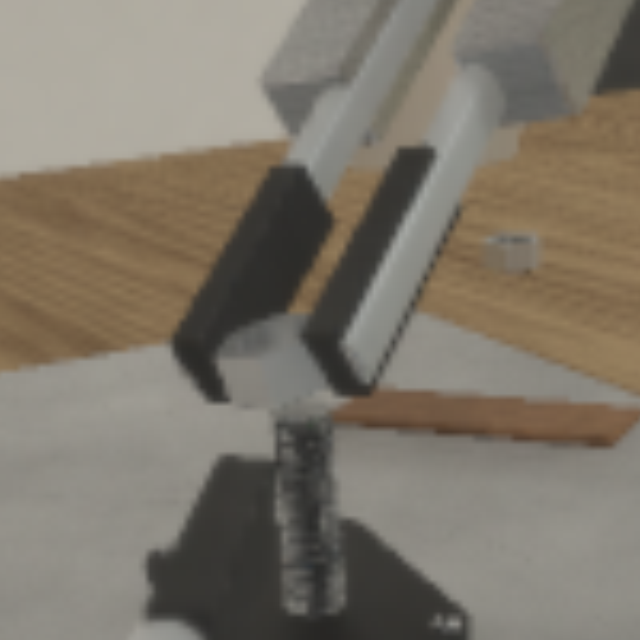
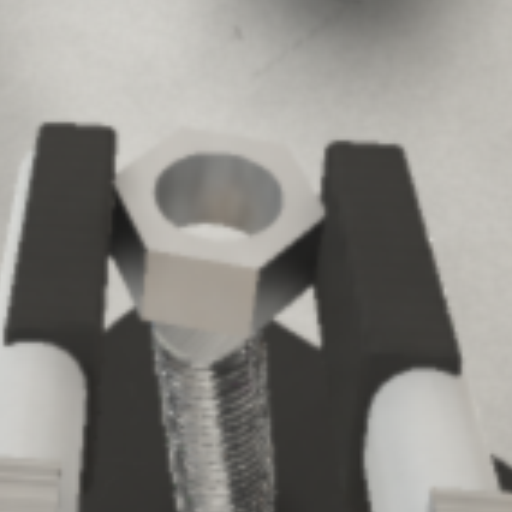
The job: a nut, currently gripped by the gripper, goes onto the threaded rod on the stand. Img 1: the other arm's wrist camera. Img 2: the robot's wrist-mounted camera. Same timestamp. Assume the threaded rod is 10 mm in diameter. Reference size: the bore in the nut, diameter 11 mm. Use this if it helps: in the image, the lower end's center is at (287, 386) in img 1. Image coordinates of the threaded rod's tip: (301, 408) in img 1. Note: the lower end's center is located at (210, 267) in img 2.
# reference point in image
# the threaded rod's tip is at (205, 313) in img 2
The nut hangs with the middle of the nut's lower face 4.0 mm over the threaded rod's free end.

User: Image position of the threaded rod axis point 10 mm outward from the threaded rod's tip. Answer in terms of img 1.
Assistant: (296, 345)

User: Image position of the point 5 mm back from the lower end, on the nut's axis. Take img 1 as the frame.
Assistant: (278, 356)

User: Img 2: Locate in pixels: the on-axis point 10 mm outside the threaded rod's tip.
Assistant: (198, 246)

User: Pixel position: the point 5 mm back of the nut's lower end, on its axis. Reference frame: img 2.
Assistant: (215, 225)

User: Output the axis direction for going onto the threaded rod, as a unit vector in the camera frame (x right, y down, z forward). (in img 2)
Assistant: [0.13, 0.58, 0.80]

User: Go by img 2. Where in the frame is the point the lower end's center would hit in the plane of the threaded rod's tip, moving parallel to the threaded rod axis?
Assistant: (213, 293)

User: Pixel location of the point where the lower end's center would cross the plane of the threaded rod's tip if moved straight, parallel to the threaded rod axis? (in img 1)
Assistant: (290, 411)

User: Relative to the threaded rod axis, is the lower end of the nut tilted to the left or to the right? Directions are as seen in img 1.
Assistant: right

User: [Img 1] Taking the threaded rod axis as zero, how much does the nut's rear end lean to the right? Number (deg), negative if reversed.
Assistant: -12

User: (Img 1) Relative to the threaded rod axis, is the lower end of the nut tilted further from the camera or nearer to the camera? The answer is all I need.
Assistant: further

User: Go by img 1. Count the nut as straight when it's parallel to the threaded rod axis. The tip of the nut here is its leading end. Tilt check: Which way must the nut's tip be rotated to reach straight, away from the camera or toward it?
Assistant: The tip must be rotated 4° toward the camera.

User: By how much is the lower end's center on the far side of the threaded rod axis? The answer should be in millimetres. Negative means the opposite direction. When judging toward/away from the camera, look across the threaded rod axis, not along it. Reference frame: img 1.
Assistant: -1.4

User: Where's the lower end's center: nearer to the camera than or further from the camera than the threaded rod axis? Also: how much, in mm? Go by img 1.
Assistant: 1.4 mm nearer

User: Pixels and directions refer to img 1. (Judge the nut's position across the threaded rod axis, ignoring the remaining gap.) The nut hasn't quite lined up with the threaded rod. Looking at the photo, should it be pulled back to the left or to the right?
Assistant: It should be pulled back to the right.

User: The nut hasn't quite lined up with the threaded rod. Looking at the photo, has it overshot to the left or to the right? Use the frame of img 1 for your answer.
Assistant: It has overshot to the left.

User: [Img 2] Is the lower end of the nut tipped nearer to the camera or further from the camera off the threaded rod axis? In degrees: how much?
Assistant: 10 degrees nearer

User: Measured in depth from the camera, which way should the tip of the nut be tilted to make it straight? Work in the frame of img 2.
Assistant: Away from the camera

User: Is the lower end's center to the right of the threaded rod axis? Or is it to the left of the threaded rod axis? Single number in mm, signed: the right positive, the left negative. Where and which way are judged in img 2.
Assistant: 0.9

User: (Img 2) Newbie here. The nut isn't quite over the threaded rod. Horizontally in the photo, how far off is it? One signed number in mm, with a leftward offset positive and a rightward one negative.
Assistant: -0.9 mm
